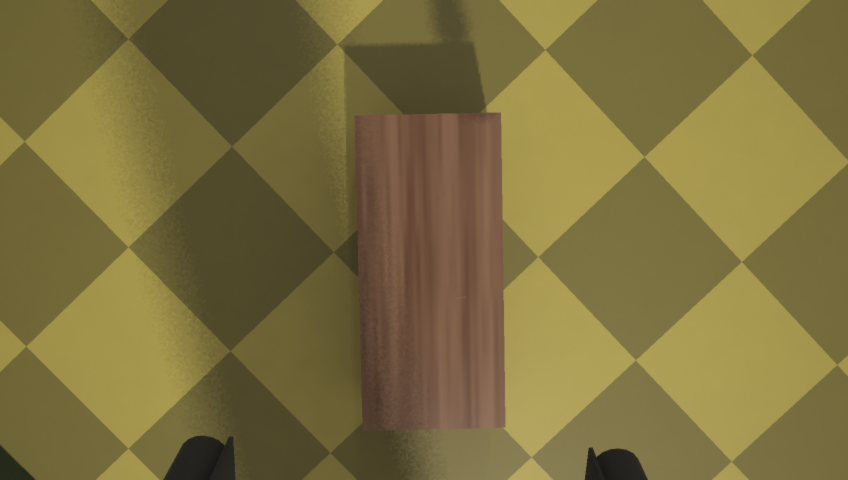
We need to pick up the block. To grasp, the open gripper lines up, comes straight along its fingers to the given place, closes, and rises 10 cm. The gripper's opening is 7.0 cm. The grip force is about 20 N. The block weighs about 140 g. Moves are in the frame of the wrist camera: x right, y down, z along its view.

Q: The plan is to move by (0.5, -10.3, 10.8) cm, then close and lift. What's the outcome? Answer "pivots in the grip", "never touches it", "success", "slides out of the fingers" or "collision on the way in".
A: never touches it

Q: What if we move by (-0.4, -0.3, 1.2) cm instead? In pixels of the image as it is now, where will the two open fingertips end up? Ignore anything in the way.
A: (228, 424) and (552, 434)

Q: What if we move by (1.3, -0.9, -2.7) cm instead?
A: (270, 453) and (703, 466)
